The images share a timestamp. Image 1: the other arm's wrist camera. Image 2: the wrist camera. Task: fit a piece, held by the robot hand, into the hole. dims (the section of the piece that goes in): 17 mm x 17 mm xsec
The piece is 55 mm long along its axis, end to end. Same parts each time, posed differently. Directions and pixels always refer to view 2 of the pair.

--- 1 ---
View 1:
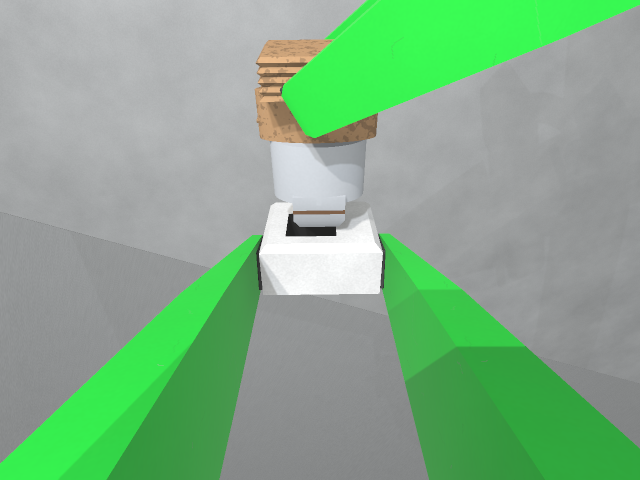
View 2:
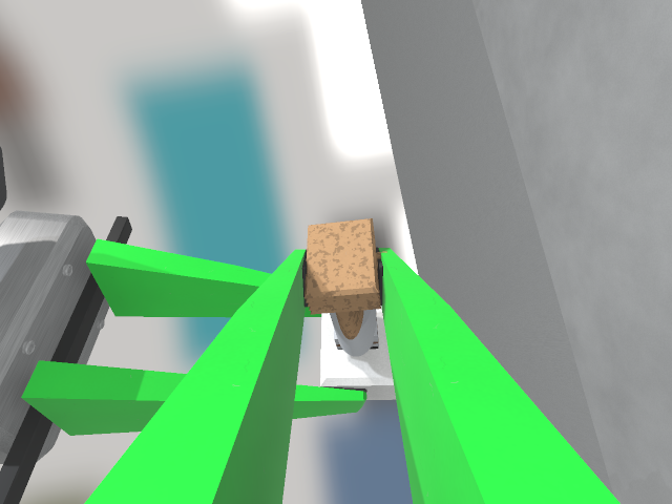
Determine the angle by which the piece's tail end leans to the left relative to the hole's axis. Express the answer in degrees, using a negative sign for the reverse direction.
7
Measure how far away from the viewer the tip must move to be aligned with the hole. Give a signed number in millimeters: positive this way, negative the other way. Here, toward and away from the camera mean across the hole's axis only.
2.9
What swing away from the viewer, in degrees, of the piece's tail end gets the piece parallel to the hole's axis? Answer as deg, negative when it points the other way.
0
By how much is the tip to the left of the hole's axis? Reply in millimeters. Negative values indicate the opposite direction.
-0.5
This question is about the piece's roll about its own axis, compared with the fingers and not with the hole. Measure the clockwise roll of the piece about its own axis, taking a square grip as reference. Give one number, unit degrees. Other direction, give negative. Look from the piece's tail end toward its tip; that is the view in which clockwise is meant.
0
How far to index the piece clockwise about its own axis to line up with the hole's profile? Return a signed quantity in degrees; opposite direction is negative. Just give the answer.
0
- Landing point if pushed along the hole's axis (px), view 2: (358, 336)

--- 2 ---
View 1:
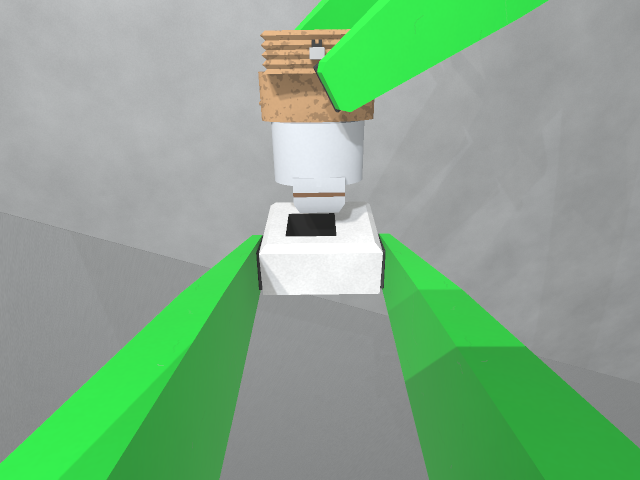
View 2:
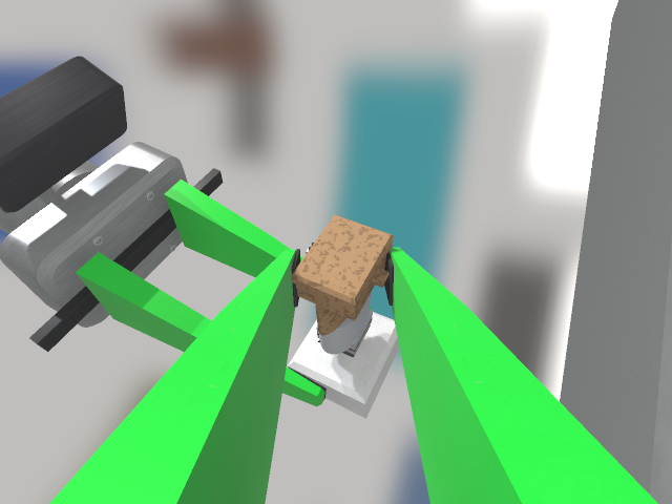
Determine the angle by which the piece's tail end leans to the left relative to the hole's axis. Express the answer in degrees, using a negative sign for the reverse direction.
-3
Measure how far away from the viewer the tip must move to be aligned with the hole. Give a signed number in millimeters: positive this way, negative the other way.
3.7
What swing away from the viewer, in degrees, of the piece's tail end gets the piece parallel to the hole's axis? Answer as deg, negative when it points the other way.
2
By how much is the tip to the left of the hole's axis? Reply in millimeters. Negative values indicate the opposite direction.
-0.3
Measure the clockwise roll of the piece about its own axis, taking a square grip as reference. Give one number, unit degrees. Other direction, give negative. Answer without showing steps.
28
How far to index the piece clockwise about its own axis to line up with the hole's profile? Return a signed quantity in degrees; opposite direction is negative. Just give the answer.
1
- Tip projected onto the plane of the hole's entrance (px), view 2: (346, 340)
